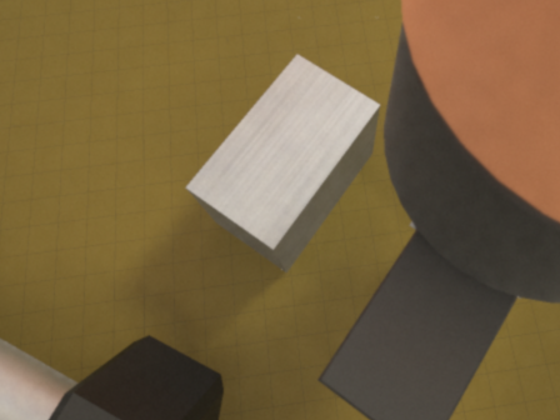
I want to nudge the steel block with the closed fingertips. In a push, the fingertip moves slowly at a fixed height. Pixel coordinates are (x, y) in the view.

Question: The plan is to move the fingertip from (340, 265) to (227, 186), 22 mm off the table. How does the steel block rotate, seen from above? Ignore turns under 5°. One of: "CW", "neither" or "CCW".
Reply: CW

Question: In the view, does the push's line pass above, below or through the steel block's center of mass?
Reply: Below it

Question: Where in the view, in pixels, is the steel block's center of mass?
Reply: (291, 168)

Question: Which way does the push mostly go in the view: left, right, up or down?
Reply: left
